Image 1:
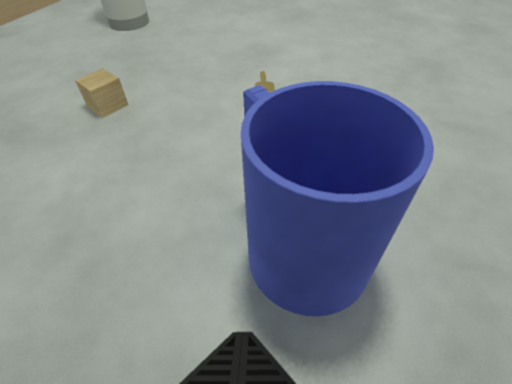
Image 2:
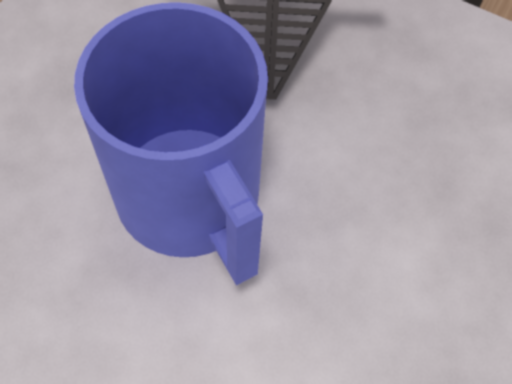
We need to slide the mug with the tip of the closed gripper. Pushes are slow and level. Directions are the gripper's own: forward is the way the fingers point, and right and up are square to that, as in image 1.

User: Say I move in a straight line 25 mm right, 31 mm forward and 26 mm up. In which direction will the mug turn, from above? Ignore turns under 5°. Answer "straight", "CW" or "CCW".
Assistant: straight
